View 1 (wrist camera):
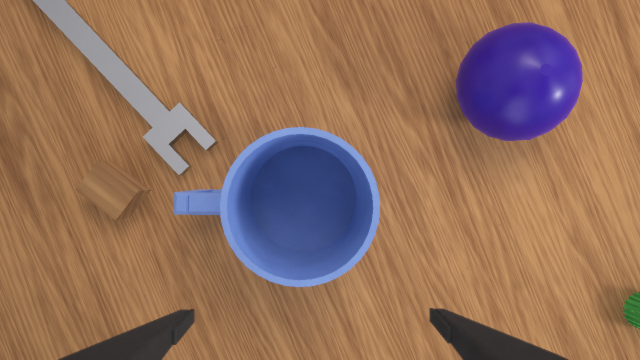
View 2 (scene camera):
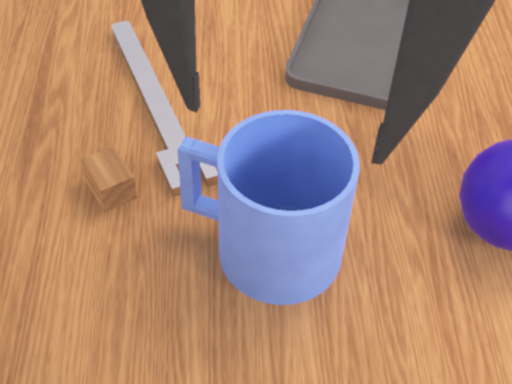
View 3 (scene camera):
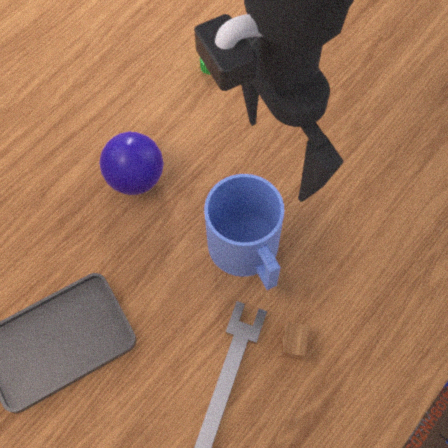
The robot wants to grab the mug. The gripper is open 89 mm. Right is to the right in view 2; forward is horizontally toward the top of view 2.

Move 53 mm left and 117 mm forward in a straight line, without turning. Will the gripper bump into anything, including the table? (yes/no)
no
